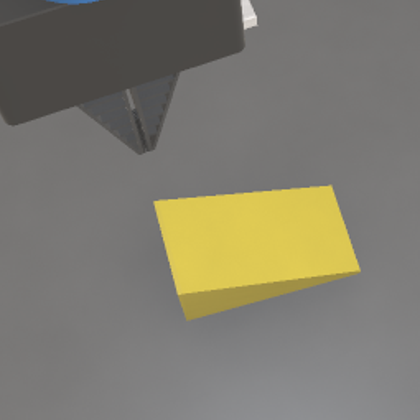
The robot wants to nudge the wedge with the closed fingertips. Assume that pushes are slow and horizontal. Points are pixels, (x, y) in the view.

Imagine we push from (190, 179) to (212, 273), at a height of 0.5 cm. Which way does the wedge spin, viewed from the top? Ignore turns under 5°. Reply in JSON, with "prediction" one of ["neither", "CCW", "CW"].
{"prediction": "CCW"}
